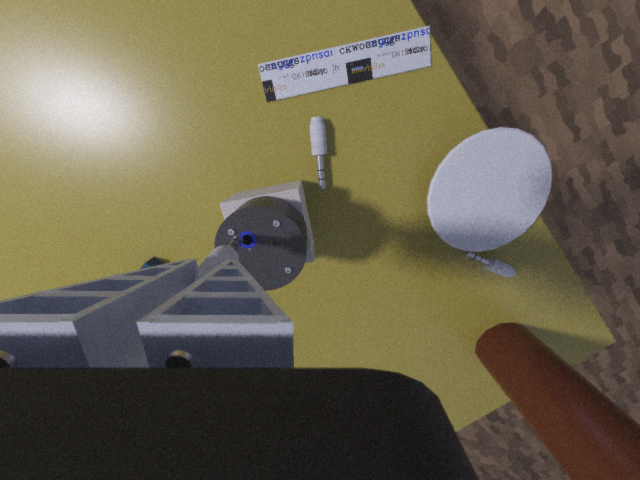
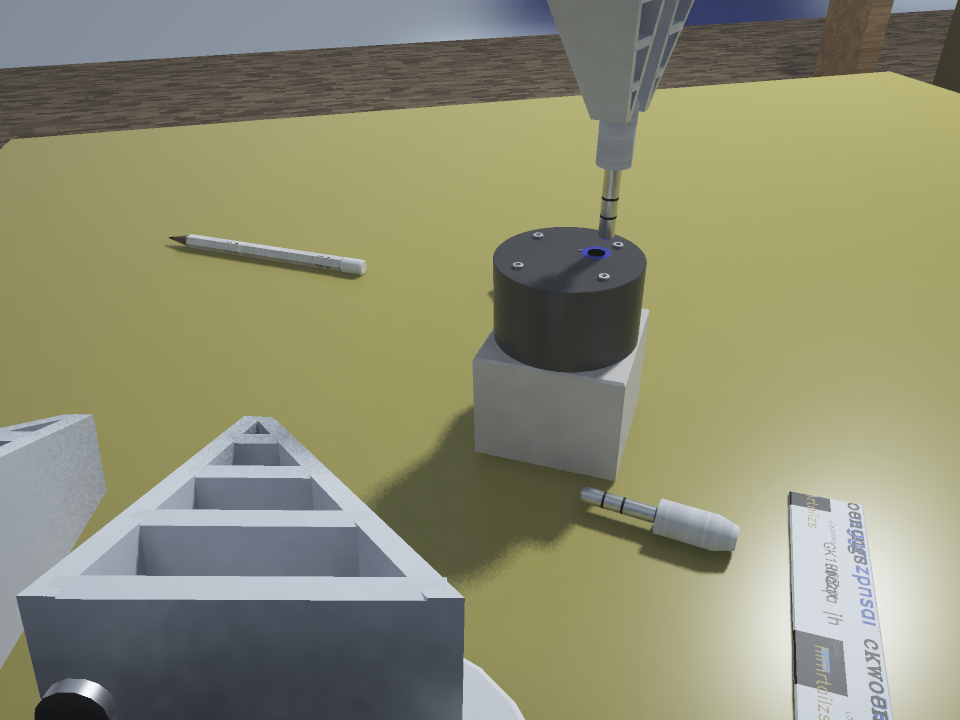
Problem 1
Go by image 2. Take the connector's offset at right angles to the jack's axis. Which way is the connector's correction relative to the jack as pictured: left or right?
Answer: Left
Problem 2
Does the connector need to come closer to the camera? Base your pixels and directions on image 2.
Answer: Yes.
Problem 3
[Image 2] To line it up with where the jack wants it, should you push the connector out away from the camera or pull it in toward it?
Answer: Pull in
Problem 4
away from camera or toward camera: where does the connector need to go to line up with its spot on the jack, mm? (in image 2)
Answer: toward camera, 2.7 mm
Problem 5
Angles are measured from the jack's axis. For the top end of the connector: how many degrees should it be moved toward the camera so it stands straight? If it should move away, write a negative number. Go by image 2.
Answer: -3.1°
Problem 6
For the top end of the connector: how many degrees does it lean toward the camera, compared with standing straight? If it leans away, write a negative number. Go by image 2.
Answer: +3.1°
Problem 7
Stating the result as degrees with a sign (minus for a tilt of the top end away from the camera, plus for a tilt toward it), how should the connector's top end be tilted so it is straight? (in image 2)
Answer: -3.1°
